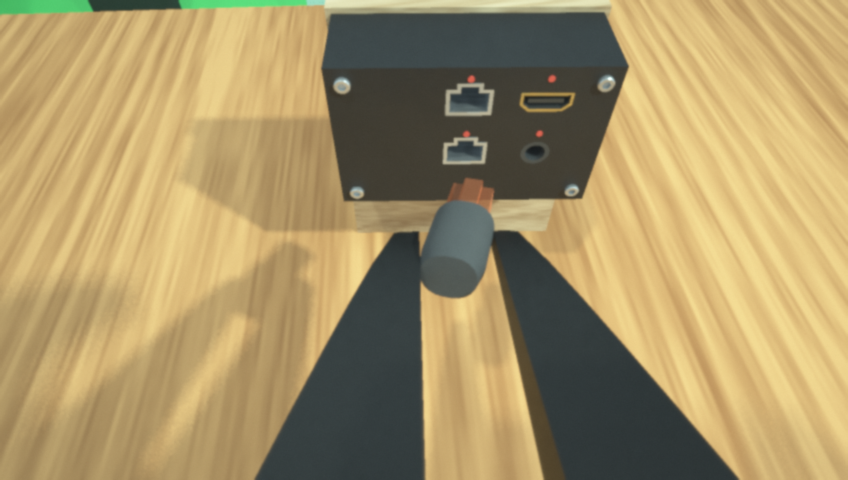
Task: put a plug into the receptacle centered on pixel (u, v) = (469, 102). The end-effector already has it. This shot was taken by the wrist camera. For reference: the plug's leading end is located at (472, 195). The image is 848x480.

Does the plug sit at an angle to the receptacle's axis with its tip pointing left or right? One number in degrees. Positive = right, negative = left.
+11

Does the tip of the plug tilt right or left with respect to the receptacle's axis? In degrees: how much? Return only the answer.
right, 11°

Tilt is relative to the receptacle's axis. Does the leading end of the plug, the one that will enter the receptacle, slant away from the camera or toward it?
away

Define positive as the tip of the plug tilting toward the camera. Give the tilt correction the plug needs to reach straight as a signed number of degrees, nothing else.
18

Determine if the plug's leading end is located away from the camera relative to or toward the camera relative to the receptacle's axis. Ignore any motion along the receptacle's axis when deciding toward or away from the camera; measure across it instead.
away

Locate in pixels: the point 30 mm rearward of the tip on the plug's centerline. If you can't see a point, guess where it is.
(454, 256)

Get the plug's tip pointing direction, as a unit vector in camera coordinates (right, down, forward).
[0.22, -0.57, 0.79]

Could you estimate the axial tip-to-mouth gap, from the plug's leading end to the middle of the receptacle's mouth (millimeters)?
29 mm

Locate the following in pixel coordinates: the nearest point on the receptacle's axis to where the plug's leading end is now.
(476, 169)

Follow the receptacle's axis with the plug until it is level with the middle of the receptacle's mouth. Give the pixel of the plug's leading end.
(465, 129)

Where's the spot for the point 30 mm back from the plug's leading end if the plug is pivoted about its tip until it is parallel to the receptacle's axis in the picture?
(481, 281)

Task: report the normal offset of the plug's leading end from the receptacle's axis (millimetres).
10 mm
